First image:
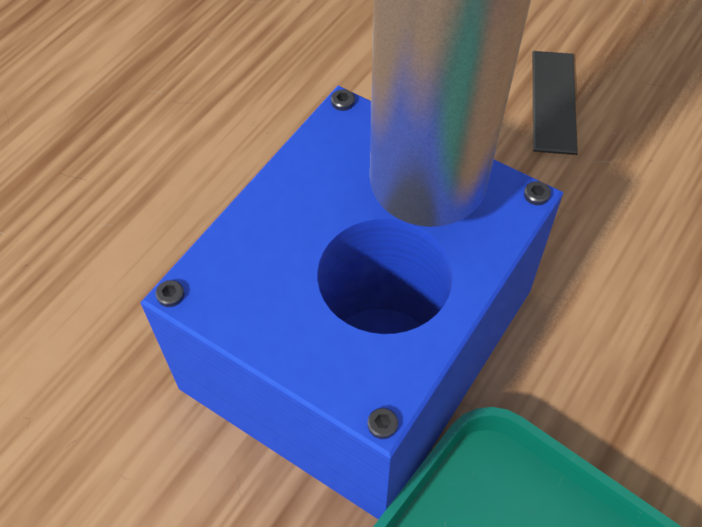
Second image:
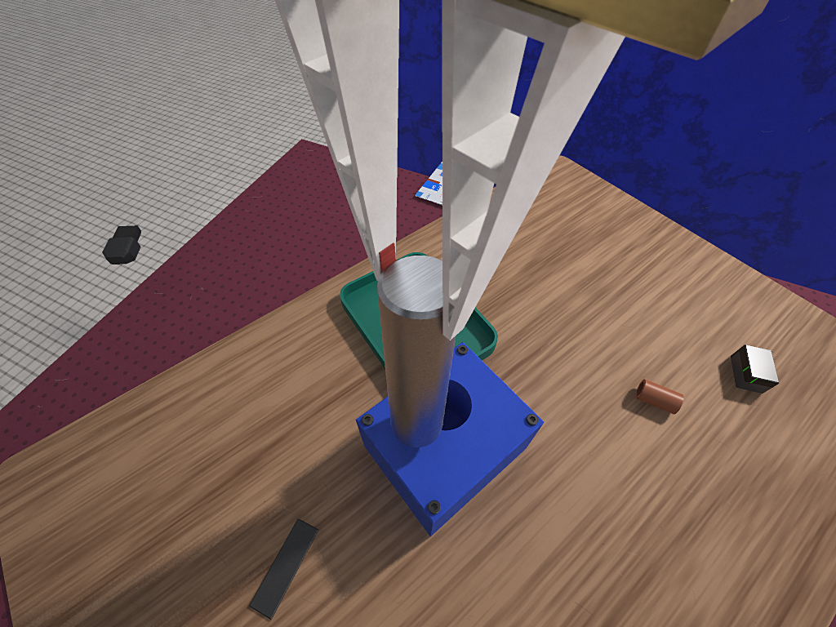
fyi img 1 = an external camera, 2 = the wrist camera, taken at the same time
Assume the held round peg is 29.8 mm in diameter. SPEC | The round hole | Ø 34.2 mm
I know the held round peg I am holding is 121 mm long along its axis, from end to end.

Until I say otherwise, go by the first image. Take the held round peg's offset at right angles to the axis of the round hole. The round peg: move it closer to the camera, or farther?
Closer
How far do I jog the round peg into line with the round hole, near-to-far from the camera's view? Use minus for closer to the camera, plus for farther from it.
-22 mm
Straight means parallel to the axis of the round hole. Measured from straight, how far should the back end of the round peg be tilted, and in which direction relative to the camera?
3°, away from the camera
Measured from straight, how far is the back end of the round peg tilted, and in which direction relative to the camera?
3°, toward the camera
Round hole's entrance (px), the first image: (384, 274)
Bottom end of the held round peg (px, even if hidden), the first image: (428, 181)
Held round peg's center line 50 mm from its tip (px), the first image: (446, 37)
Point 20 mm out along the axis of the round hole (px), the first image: (386, 228)
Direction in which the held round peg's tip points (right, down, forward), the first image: [0.01, 0.50, 0.87]
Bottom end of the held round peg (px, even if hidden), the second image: (416, 423)
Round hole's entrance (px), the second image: (444, 403)
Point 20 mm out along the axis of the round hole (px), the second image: (446, 389)
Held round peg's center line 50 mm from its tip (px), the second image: (417, 381)
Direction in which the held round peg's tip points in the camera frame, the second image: [-0.01, 0.61, 0.79]
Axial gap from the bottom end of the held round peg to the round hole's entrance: 11 mm
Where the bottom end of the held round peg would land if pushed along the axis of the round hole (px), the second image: (416, 429)
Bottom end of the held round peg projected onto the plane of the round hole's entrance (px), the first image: (425, 206)
